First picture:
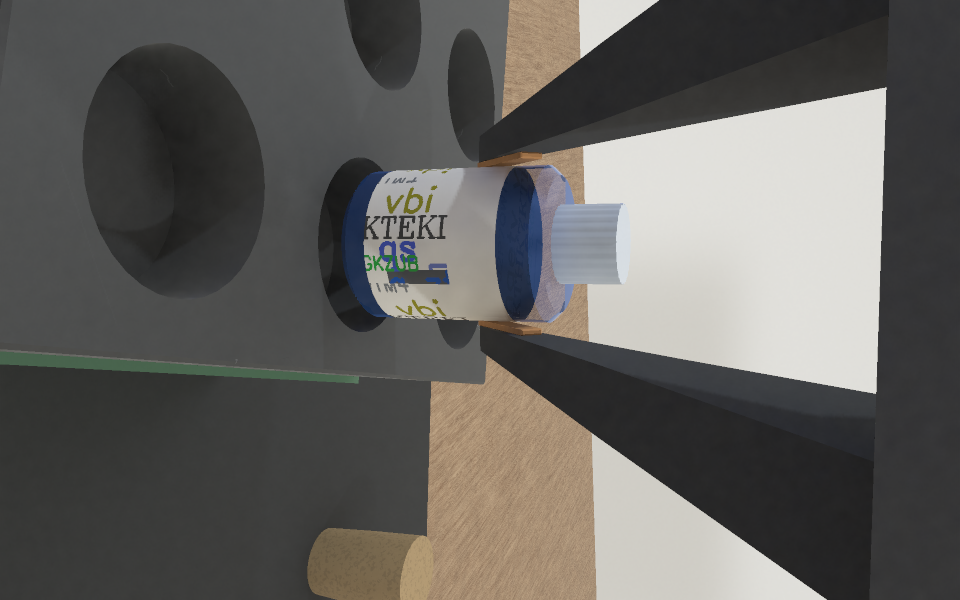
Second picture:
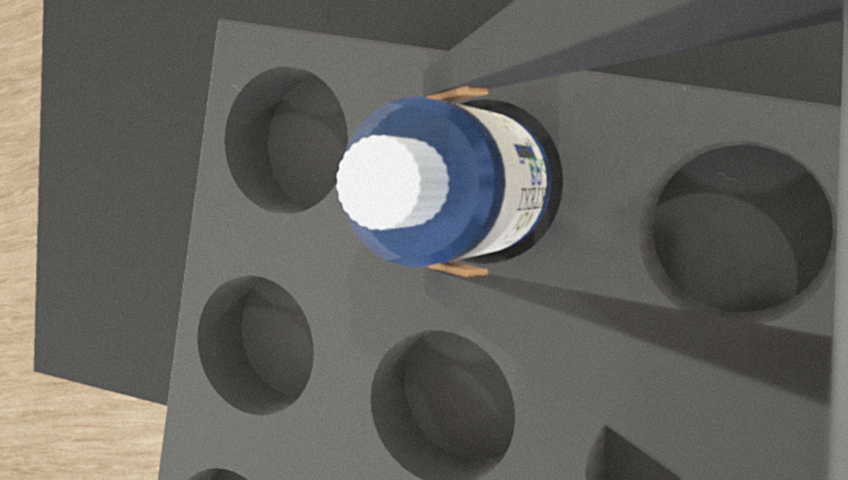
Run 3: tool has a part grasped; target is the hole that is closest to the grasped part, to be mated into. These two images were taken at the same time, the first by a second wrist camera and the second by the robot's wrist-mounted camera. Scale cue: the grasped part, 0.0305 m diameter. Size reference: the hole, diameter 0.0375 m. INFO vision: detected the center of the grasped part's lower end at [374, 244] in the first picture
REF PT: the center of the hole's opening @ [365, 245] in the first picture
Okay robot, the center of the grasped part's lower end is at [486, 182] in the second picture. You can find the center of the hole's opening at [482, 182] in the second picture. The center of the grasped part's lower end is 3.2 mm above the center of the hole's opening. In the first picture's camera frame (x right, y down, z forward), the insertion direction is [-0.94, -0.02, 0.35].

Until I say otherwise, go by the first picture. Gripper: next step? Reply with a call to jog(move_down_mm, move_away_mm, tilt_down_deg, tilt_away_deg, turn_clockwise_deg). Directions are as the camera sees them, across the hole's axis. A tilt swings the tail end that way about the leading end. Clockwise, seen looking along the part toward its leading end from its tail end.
jog(0.1, 2.2, 0, 0, 0)
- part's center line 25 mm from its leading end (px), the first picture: [484, 244]
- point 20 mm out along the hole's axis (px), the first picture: [451, 245]
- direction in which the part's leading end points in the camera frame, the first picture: [-0.93, -0.02, 0.35]
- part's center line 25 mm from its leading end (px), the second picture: [443, 182]
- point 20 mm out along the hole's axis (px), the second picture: [448, 182]
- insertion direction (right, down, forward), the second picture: [0.41, -0.07, 0.91]
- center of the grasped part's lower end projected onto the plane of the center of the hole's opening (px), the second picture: [491, 182]
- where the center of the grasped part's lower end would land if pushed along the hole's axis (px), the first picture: [360, 244]
